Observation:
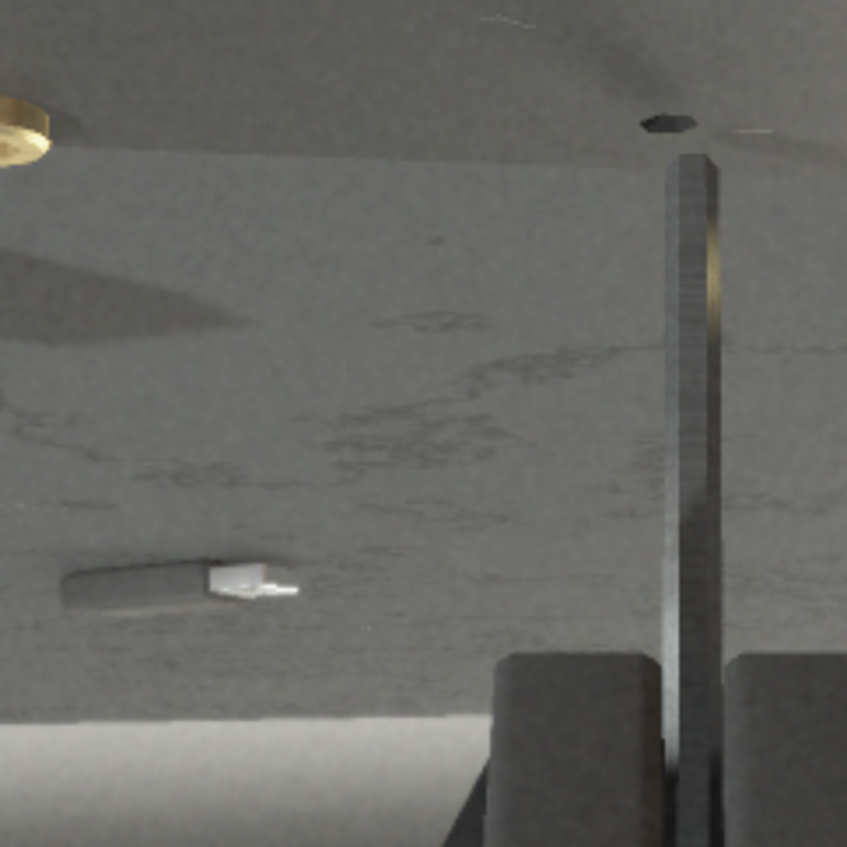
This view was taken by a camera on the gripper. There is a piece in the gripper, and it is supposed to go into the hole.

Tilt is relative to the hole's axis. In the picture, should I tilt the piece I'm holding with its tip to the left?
Yes
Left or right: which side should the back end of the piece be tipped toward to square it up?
Right
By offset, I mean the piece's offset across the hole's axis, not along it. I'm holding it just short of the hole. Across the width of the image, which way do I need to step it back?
To the left.
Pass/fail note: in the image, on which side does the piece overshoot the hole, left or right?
Right
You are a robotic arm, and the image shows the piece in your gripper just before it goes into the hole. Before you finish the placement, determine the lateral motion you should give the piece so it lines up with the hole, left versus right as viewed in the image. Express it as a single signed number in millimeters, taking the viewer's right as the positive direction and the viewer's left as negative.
-1.4 mm
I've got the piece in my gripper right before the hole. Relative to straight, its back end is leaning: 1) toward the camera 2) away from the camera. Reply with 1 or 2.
1
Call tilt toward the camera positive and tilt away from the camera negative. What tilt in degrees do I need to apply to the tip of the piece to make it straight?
+20°
